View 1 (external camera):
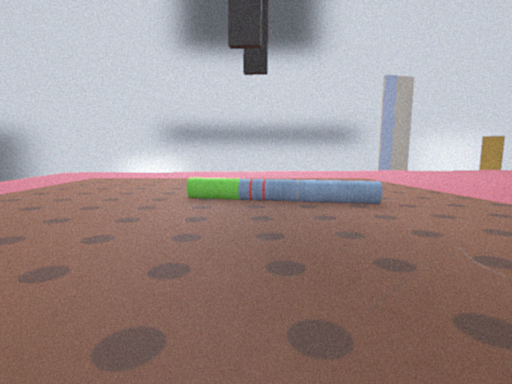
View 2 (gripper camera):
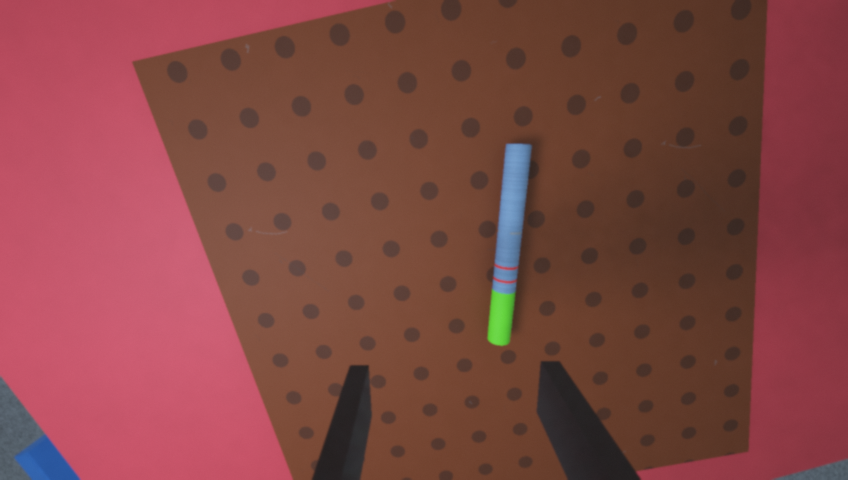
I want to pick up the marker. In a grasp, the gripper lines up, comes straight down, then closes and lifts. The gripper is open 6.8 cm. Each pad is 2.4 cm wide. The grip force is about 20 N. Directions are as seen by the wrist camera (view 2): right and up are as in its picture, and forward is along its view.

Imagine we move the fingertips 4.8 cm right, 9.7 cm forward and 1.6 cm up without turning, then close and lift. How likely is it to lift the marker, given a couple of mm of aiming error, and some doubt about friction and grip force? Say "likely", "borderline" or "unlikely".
unlikely

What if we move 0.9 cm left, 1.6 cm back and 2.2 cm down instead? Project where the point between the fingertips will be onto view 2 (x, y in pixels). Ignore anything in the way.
(432, 469)

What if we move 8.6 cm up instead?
(454, 175)
